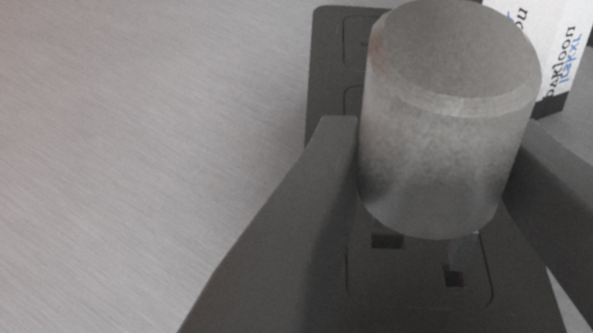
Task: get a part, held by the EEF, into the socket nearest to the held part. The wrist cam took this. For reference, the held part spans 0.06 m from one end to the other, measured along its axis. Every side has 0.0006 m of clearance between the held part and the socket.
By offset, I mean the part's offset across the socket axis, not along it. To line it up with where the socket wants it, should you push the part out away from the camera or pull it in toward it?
Push out
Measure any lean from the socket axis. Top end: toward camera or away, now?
toward
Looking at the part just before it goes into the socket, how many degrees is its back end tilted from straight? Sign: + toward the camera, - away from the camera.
+6°
